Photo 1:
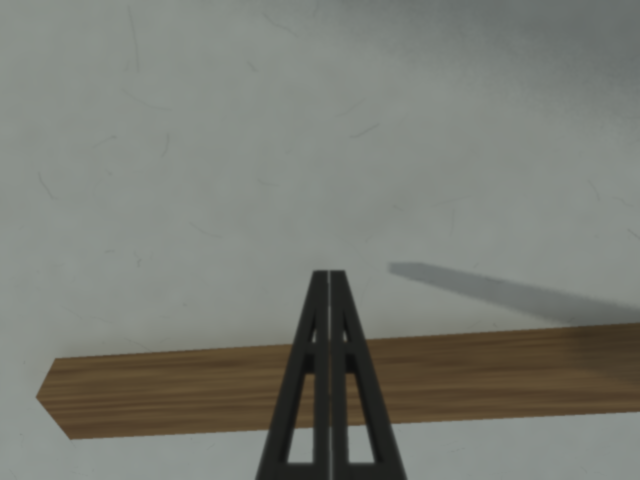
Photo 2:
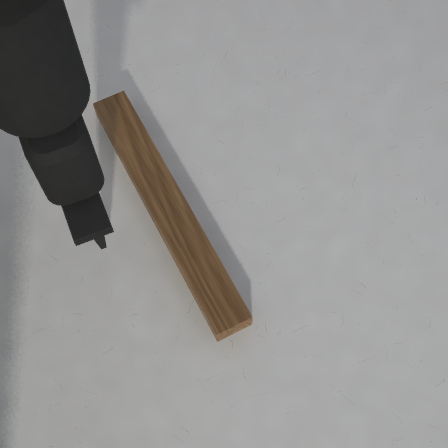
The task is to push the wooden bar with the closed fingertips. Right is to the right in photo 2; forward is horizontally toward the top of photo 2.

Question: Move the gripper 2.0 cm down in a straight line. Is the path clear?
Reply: No.
